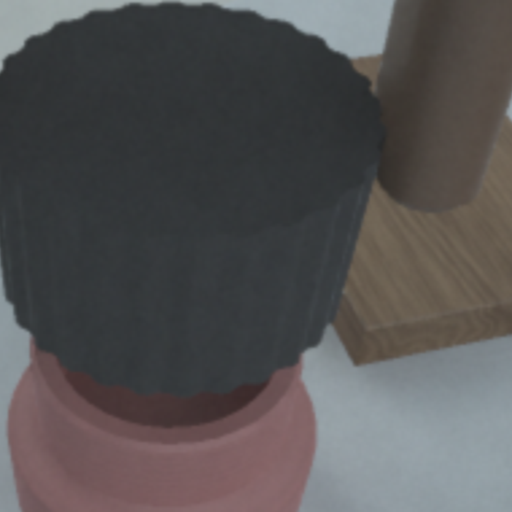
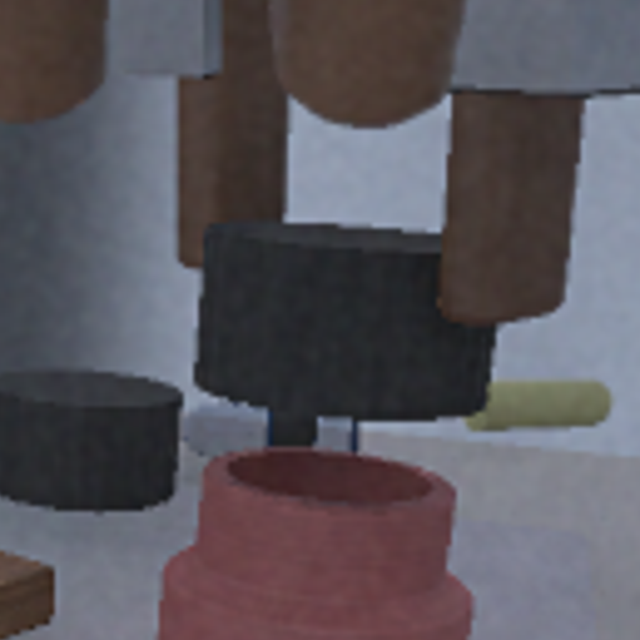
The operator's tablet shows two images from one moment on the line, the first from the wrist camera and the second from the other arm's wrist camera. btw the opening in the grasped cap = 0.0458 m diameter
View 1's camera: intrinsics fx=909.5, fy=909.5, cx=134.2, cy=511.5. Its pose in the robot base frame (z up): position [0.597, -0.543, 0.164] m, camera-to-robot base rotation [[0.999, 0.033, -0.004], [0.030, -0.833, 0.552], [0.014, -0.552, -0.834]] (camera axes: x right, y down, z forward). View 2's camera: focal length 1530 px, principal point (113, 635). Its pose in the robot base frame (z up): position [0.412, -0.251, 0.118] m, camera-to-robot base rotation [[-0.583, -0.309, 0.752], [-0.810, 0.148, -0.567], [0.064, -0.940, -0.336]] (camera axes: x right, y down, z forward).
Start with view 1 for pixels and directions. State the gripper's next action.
It's lined up and straight, so slide it straight on.
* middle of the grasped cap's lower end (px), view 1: (172, 268)
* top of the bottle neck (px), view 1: (167, 339)
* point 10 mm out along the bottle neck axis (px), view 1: (170, 293)
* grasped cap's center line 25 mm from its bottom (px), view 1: (183, 113)
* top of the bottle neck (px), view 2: (329, 475)
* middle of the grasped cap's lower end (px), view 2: (338, 391)
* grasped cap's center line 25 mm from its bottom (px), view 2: (354, 242)
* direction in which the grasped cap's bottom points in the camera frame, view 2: [-0.06, 0.94, 0.33]
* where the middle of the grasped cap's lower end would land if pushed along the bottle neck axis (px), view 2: (328, 475)
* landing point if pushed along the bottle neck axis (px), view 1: (167, 339)
